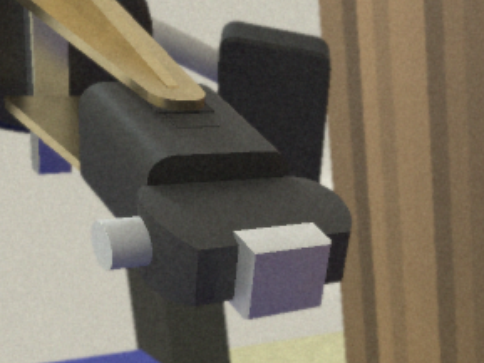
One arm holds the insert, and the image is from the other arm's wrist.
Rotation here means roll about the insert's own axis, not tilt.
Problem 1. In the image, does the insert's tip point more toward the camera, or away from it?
toward
